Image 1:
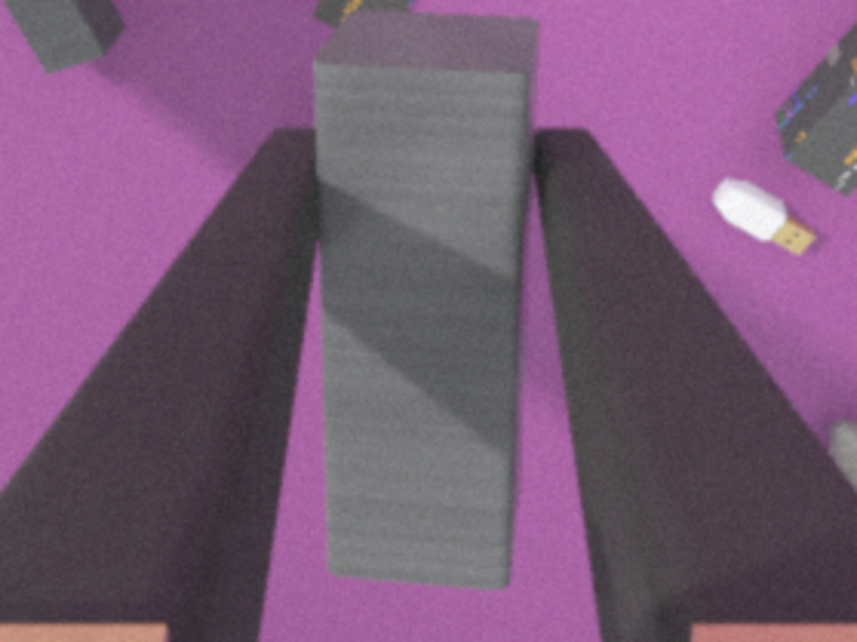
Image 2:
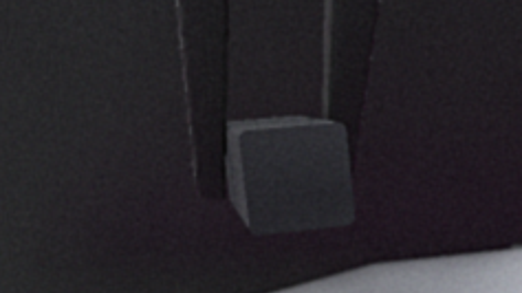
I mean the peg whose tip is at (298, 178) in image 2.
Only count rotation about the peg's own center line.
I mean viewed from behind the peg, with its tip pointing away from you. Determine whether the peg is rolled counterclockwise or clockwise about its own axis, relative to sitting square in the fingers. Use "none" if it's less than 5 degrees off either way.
Clockwise
